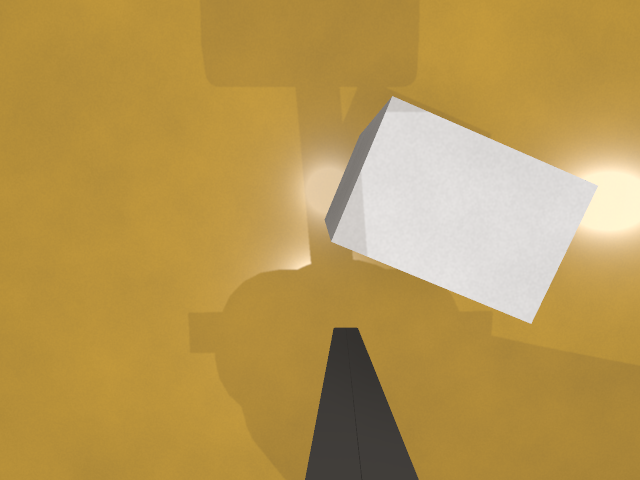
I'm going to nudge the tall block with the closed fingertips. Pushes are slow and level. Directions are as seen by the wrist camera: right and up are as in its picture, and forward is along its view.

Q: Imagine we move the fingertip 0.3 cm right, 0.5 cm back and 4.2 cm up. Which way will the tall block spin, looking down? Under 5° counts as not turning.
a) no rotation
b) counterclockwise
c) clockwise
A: c

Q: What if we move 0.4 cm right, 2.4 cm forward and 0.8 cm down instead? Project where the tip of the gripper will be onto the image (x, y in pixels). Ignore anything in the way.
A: (351, 341)

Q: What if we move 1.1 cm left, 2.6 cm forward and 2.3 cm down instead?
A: (313, 378)

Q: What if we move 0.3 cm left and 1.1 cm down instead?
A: (337, 369)
